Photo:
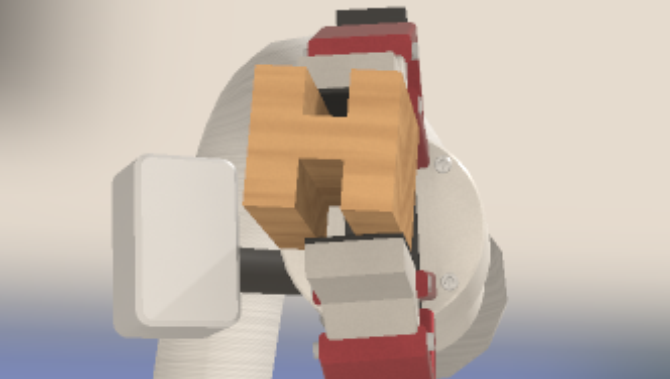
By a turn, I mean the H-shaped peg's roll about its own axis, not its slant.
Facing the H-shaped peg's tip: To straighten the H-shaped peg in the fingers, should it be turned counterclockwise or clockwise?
counterclockwise

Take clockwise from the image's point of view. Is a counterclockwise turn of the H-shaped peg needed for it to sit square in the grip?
yes

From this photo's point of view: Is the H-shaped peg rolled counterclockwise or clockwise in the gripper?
clockwise

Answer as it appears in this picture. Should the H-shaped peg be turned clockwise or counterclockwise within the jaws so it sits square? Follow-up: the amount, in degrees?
counterclockwise, 6°
